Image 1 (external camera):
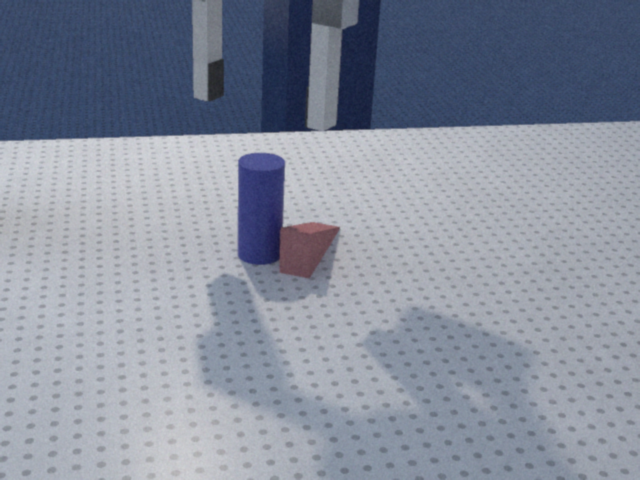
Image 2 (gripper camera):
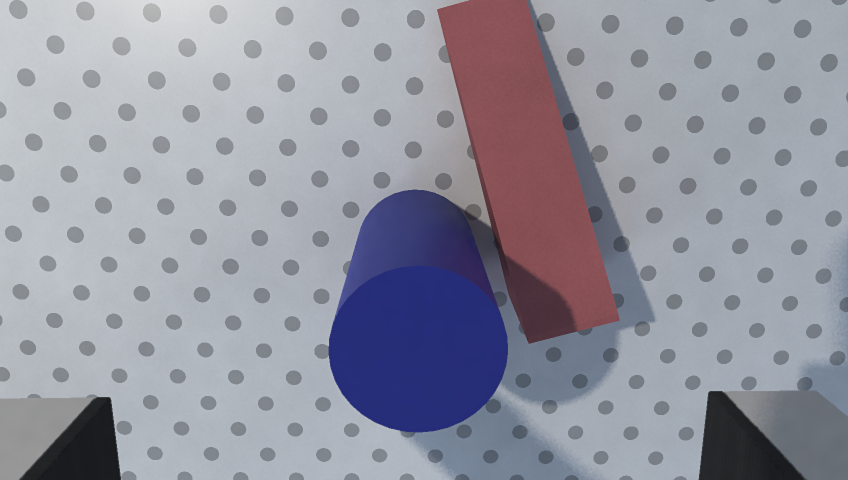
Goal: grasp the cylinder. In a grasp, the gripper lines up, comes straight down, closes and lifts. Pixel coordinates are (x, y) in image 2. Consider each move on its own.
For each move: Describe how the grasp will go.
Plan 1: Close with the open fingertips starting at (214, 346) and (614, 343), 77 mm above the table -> It's held firmly, and lifts cleanly.
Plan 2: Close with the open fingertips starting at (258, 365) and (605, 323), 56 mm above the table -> It's held firmly, and lifts cleanly.
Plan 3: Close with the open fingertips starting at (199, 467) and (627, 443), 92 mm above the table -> The fingers miss it, and close on air.
